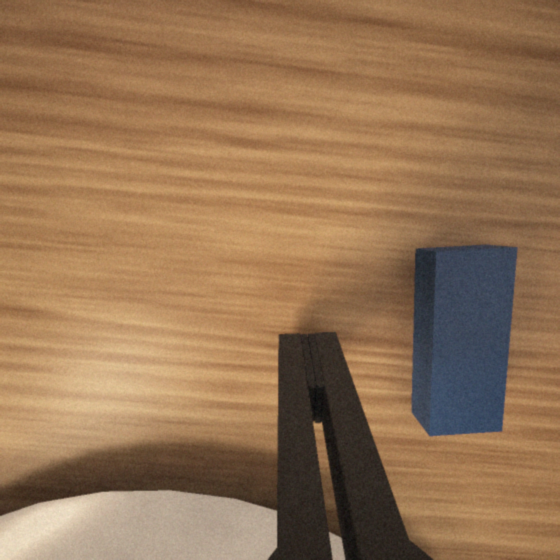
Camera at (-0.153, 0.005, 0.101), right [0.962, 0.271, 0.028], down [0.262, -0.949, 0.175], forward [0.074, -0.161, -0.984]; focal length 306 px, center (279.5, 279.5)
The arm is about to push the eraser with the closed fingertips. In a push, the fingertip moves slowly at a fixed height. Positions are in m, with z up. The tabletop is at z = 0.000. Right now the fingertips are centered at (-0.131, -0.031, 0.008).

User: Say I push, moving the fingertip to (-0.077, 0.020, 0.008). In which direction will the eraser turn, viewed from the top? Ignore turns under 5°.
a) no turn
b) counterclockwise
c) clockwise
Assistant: c
